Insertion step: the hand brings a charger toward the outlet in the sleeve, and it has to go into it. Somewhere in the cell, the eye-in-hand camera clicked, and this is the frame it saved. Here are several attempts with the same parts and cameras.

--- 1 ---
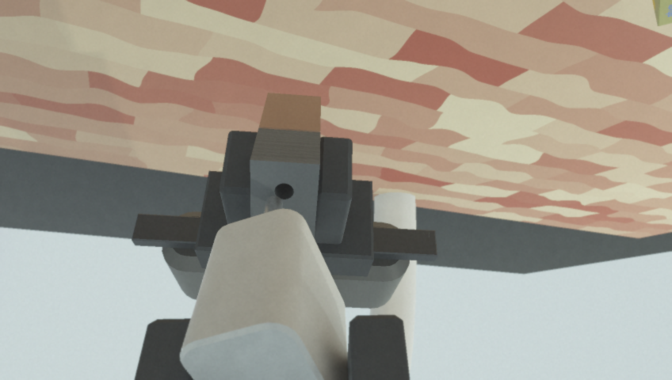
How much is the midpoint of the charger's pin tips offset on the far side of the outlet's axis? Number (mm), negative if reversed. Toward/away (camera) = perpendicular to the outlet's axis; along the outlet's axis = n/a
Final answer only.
+1.5
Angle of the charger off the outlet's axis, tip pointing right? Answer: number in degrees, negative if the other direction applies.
0
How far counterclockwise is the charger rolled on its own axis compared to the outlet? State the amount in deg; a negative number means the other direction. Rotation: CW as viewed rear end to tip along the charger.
+24
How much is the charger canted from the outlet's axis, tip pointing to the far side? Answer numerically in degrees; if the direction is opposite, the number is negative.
0
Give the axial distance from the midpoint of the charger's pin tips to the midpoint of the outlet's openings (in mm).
1.4

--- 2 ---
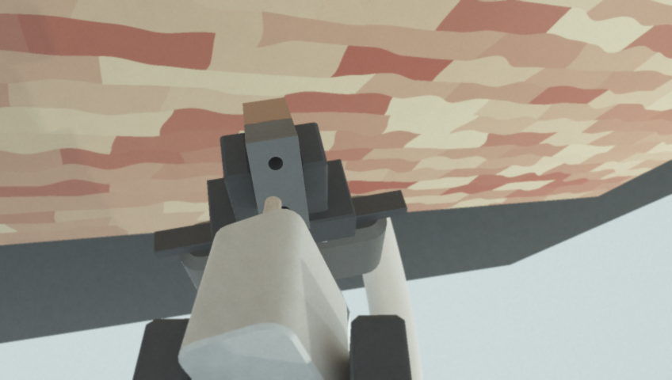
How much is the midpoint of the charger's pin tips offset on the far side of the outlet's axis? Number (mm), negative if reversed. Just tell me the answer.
-7.4
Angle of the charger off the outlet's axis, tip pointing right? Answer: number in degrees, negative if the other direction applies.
+10
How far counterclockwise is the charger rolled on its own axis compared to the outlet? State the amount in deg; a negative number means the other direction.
+16
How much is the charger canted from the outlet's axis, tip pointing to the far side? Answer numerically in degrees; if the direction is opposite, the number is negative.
-4
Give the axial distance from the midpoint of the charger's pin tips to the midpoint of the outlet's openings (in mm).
39.4

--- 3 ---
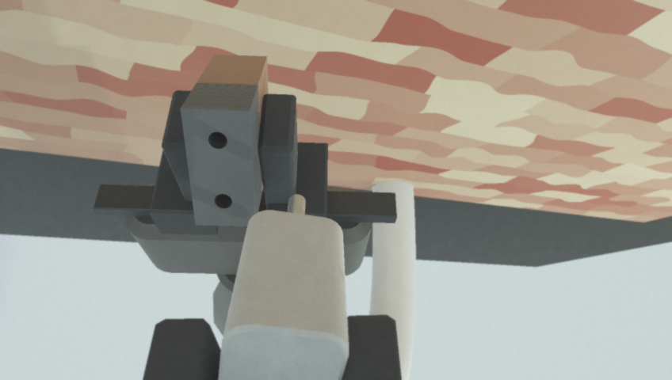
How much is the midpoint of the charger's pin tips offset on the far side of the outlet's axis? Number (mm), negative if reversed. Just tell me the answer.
+6.6
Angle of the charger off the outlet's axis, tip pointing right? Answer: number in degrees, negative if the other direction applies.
0
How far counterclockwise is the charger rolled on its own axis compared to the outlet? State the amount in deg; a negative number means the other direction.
-8
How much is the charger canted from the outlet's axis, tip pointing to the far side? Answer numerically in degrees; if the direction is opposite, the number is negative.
0
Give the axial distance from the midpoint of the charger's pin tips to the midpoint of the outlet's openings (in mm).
10.4

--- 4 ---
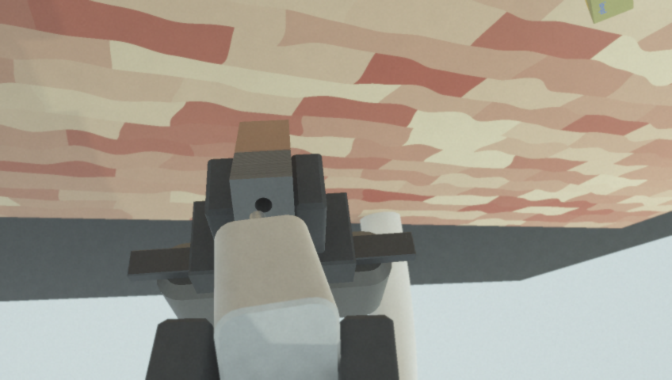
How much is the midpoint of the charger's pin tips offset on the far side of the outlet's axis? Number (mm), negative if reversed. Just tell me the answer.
-2.0
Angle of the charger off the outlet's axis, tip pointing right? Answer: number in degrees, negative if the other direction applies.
-6
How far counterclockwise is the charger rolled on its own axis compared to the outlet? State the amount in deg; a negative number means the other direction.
0
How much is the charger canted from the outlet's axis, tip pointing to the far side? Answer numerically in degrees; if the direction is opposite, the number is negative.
+6
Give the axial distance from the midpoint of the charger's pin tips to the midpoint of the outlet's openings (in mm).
10.9

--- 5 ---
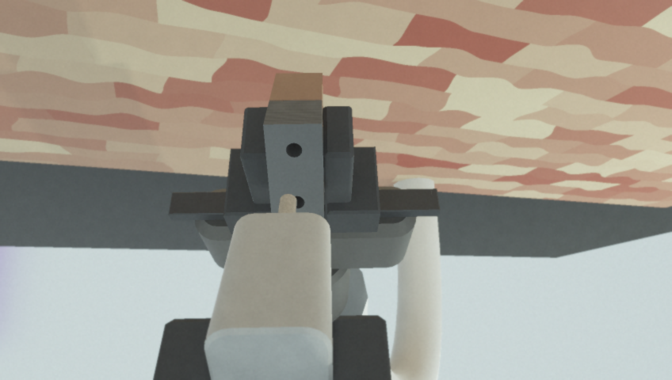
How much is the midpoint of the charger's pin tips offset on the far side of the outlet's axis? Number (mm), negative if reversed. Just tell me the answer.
0.0
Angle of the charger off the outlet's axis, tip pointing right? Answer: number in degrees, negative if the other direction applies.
0
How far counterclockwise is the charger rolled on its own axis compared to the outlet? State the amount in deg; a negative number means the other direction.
0
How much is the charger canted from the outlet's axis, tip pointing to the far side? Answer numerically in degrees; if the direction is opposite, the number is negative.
0
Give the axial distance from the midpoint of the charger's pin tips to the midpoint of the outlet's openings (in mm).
27.3

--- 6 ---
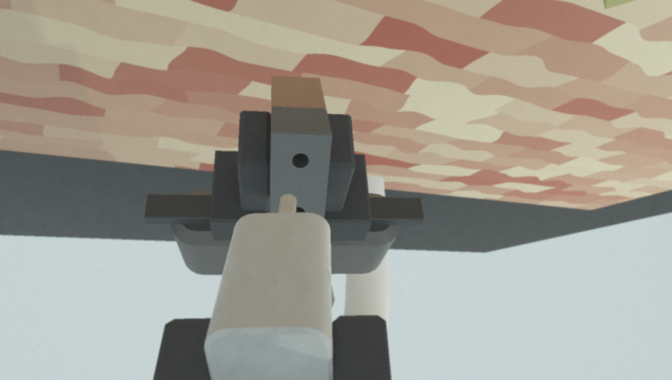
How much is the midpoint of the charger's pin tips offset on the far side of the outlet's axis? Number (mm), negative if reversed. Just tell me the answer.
-0.5
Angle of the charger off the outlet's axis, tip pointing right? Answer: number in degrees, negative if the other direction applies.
+5
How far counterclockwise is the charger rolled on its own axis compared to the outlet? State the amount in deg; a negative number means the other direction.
+5
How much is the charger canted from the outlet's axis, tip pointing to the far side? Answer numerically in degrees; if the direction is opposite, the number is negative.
+1
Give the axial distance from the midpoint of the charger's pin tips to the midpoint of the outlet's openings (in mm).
20.8

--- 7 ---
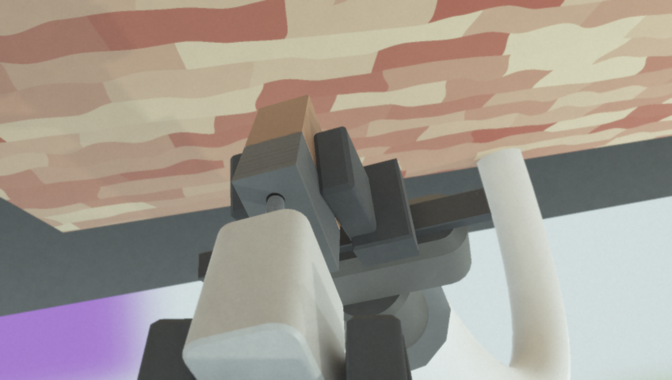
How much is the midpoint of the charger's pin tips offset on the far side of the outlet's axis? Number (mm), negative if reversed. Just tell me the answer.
-0.1
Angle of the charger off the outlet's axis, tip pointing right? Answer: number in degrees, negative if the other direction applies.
-2
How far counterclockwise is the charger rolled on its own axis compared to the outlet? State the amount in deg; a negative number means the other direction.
-1
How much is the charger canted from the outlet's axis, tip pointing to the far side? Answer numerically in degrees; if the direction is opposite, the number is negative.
+1
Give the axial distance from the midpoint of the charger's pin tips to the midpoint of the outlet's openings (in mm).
0.6

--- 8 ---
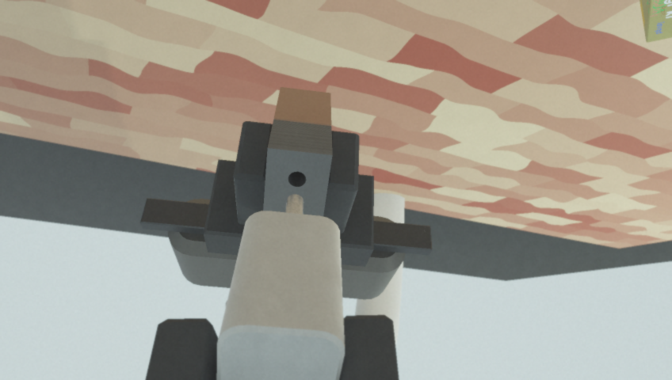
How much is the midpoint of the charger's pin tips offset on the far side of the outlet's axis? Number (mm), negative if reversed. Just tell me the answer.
+0.1
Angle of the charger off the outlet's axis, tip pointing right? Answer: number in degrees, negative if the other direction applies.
0
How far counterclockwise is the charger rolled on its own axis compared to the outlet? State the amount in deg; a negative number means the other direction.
0
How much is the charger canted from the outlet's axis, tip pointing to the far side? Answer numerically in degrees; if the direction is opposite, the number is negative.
0
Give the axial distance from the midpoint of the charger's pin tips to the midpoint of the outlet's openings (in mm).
10.3
